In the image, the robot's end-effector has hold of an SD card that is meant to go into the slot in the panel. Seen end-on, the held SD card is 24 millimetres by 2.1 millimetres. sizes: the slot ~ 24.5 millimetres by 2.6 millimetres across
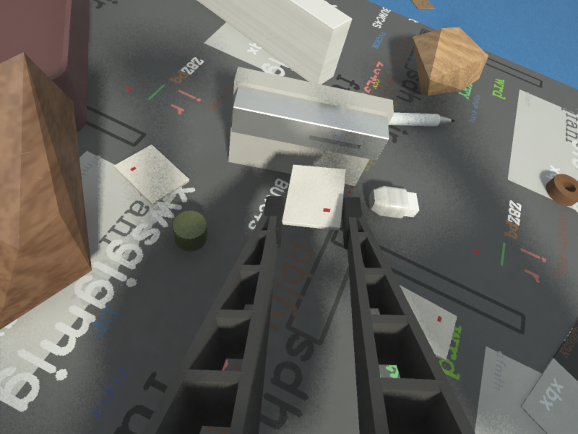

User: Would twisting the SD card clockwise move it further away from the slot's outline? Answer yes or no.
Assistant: No
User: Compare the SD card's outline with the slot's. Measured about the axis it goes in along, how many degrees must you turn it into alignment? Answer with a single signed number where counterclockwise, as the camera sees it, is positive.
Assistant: -13 degrees
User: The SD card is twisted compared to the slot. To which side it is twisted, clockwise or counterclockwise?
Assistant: Counterclockwise
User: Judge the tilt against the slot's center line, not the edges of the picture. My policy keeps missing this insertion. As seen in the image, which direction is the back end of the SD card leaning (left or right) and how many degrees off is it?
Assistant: Left, 3 degrees
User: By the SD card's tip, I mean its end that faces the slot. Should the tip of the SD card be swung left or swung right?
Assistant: It should be swung left.
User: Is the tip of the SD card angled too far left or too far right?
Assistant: Too far right
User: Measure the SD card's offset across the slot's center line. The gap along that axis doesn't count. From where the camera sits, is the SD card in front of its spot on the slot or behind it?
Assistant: behind
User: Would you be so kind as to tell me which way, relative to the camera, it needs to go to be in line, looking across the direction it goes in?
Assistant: Toward the camera
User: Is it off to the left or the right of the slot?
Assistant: left
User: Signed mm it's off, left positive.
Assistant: 6 mm
